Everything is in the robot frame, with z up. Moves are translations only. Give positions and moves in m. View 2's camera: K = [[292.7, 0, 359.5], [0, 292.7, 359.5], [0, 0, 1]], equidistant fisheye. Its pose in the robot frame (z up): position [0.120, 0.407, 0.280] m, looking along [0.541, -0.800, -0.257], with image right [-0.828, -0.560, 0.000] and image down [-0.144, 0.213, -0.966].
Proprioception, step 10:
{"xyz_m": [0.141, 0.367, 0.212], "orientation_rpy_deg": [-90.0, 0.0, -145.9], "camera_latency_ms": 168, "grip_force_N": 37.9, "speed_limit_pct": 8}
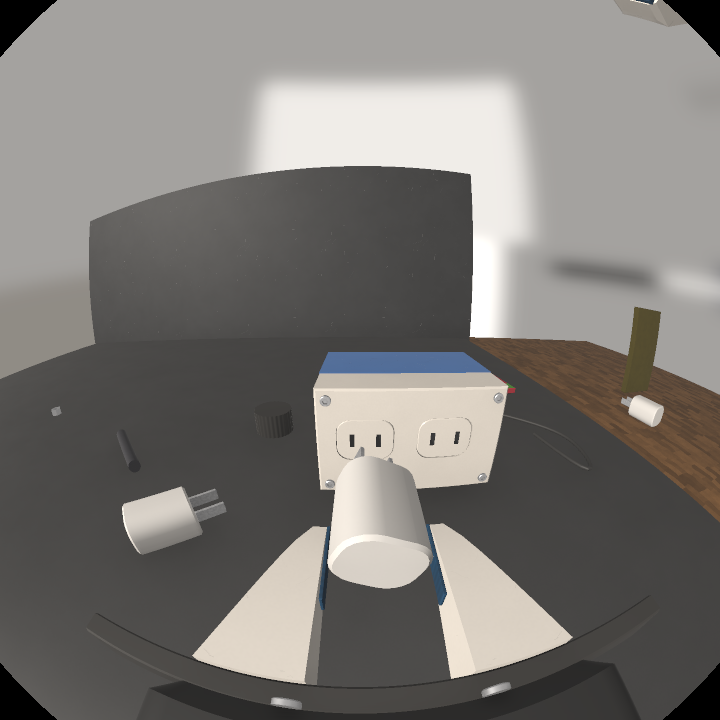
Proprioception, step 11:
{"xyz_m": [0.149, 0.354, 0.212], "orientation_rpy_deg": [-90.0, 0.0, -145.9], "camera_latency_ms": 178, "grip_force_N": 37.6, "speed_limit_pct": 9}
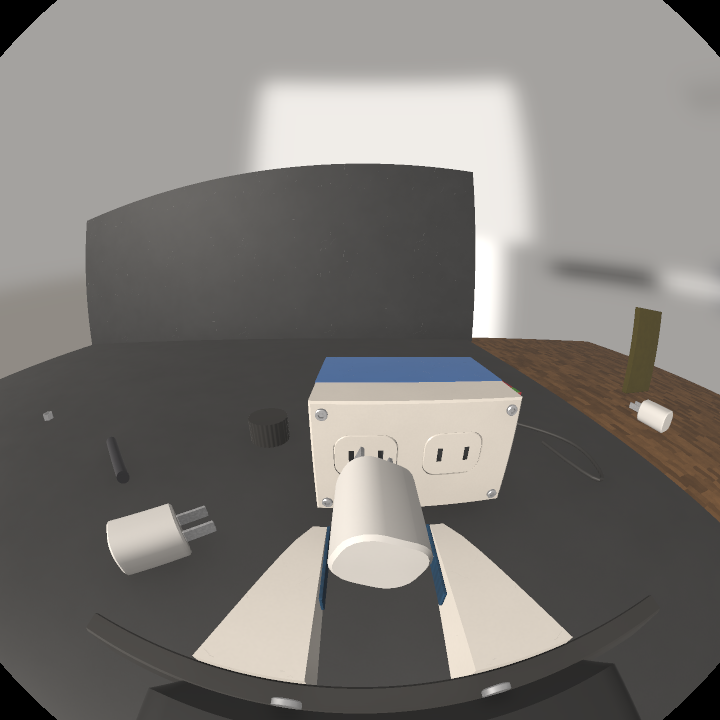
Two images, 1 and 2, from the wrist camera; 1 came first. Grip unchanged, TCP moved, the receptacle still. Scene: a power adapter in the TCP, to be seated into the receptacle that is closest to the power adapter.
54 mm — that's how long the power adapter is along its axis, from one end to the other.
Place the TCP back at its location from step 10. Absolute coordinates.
[0.141, 0.367, 0.212]
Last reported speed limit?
9%
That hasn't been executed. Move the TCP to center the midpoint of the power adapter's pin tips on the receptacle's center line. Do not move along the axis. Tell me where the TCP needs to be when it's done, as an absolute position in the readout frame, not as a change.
[0.151, 0.356, 0.207]
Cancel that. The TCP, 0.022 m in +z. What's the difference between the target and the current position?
[0.000, 0.000, 0.022]
